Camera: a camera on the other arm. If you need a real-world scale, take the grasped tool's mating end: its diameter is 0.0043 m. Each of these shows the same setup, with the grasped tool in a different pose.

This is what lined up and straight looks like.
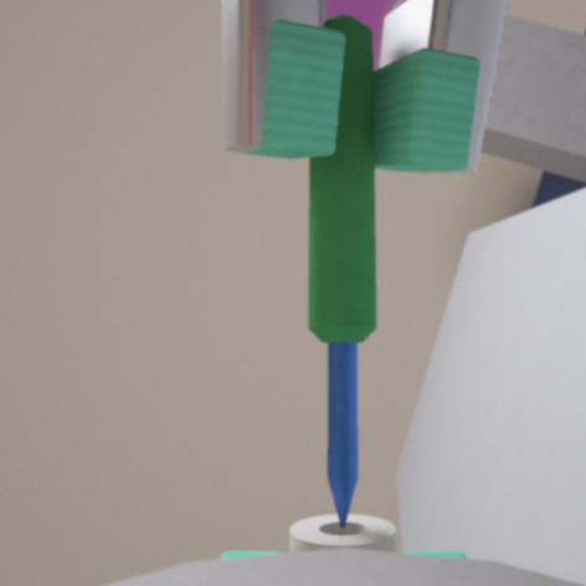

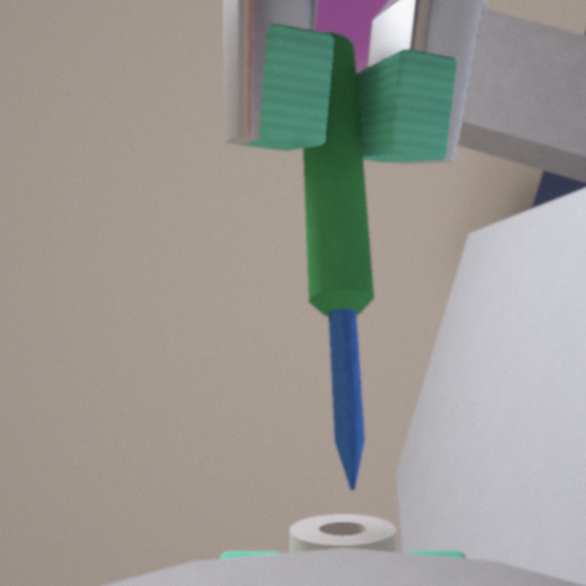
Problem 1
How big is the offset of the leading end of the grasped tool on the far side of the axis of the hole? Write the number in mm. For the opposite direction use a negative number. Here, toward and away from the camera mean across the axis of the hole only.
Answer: -1.0

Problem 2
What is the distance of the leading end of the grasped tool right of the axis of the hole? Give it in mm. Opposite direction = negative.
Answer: 1.3

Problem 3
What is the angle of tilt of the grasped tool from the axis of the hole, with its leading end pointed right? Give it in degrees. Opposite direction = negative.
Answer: 3.2
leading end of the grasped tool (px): [352, 490]
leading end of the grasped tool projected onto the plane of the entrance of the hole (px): [352, 530]

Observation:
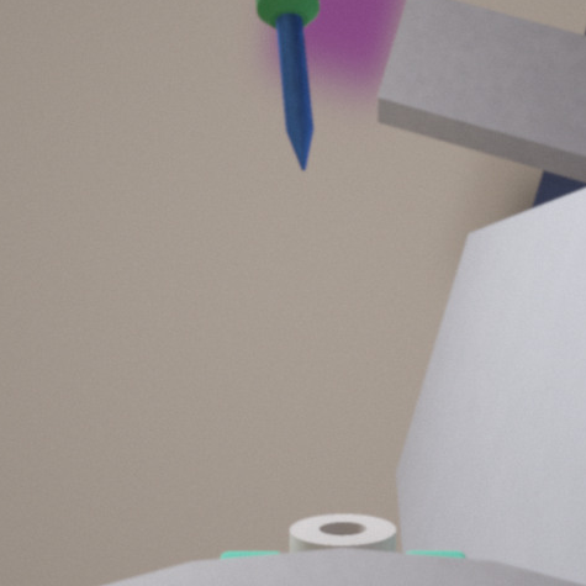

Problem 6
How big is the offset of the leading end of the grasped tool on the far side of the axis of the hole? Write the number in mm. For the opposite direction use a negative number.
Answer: -1.1

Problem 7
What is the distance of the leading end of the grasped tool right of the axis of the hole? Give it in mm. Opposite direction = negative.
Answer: -5.7

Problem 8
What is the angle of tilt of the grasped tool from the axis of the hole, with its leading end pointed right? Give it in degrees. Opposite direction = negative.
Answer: 5.8
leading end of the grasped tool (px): [303, 170]
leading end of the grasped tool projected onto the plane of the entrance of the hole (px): [299, 531]

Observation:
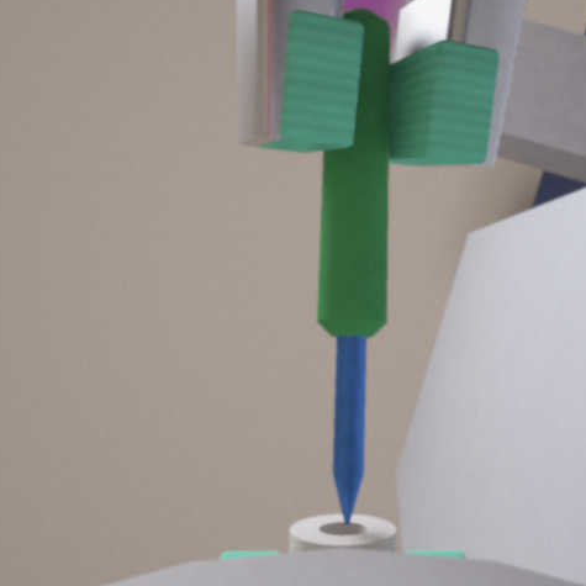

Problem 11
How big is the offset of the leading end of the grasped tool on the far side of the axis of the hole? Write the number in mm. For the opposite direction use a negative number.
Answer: -1.6

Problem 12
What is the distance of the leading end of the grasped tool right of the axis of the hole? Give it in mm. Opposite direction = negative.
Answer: 0.6

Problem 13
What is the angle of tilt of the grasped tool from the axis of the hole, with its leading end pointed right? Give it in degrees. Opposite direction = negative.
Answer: -1.7
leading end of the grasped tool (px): [347, 524]
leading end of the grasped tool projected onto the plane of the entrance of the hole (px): [347, 531]

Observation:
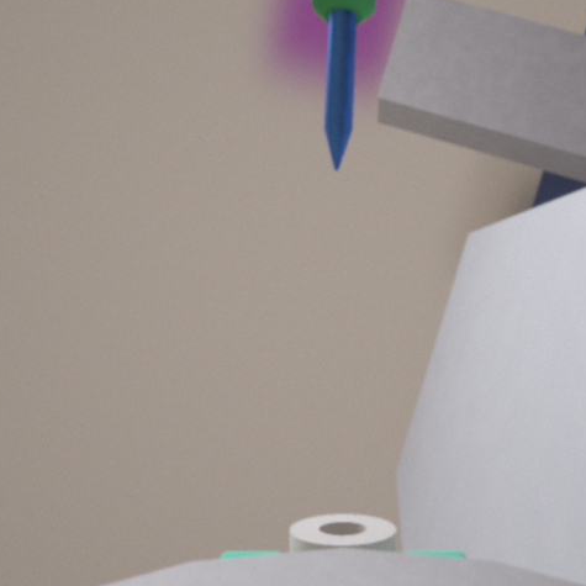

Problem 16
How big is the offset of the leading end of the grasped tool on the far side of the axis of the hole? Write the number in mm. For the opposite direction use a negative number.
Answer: -2.0

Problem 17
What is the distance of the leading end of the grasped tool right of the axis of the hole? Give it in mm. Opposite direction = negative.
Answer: -0.8

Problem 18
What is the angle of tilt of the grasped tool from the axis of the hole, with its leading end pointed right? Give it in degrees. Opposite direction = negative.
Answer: -2.5
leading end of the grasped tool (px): [336, 169]
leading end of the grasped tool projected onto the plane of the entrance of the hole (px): [336, 533]

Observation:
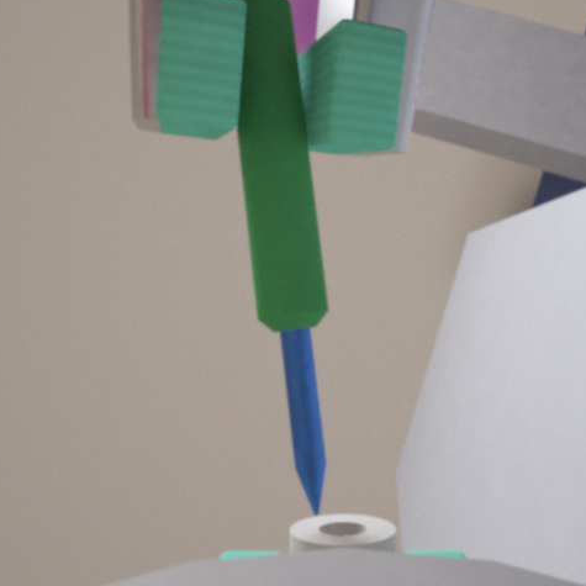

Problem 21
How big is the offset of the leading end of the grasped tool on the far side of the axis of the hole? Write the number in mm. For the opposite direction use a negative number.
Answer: -1.2

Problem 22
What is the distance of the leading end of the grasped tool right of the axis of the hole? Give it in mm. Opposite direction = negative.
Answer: -3.5

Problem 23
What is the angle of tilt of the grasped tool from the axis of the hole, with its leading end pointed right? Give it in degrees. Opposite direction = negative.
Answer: 7.2
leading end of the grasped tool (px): [316, 514]
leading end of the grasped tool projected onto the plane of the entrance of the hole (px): [316, 531]

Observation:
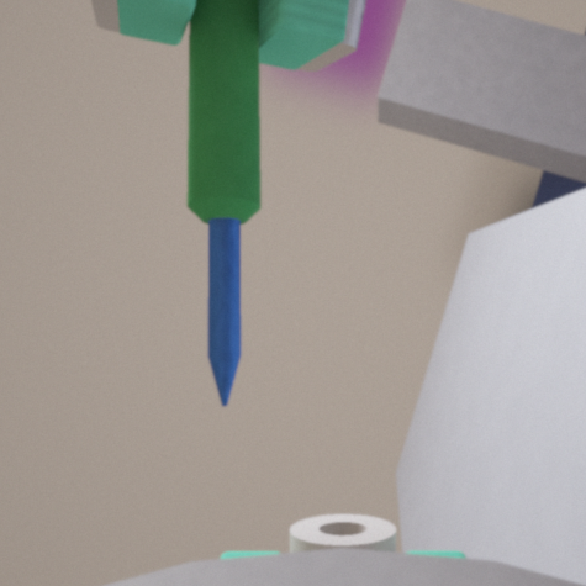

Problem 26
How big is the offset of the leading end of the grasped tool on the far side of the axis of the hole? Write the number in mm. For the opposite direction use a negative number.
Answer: -4.2

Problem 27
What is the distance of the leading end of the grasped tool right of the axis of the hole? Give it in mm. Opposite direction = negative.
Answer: -15.7

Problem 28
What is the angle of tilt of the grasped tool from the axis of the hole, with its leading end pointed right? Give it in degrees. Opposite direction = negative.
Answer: 2.0
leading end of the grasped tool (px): [224, 406]
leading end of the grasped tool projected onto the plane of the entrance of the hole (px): [219, 542]

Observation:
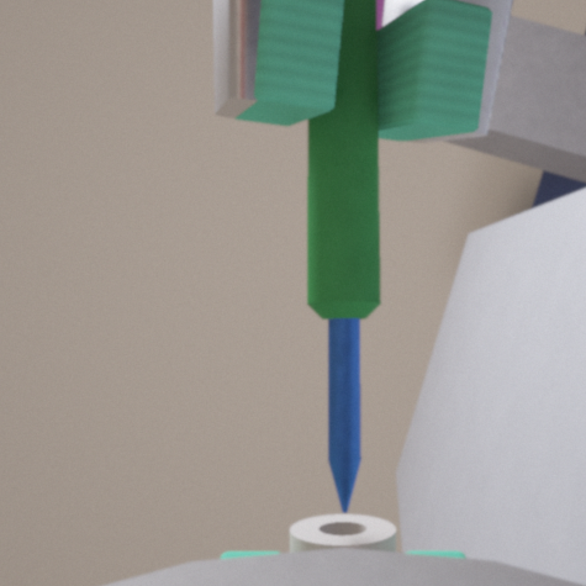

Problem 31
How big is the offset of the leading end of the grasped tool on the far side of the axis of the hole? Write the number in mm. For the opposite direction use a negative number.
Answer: -4.4

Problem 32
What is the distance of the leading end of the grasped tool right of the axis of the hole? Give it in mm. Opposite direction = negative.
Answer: 0.3

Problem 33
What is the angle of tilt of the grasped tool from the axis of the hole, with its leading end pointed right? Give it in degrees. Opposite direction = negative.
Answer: 0.1
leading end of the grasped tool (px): [344, 512]
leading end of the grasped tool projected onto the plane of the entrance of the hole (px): [345, 538]
